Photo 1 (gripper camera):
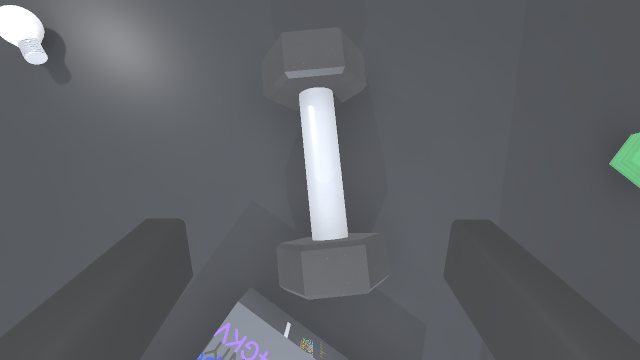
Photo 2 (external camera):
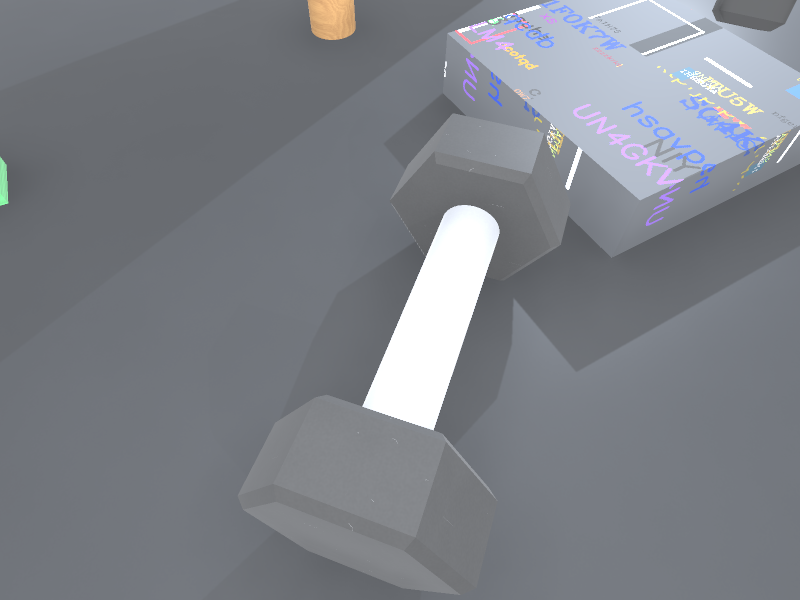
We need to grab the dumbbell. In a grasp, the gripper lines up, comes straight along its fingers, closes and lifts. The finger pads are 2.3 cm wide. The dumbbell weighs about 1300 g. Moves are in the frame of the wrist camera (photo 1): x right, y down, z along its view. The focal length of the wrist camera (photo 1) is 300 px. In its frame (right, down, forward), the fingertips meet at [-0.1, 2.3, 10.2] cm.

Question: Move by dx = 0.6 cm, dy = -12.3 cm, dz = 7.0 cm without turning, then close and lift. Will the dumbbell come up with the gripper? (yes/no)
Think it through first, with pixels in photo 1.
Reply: Open fingertips: [253, 4] and [403, 5]
Their height above the table: 7.5 cm
Way in: clear.
Between the pads: nothing. They close 0.8 cm short of it.
Answer: no

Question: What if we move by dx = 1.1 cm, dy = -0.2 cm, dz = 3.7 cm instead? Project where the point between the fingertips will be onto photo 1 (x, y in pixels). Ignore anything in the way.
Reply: [341, 224]

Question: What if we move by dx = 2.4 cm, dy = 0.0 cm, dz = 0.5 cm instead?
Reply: [387, 244]

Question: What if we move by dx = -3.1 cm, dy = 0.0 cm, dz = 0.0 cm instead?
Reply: [226, 247]

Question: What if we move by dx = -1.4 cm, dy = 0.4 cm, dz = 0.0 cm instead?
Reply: [277, 258]

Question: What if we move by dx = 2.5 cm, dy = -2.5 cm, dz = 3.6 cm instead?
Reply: [373, 176]

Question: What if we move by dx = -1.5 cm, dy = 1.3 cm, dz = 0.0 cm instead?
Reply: [273, 284]

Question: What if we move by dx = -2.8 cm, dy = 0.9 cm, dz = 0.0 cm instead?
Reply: [237, 272]

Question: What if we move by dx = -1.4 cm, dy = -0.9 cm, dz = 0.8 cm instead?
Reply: [280, 218]
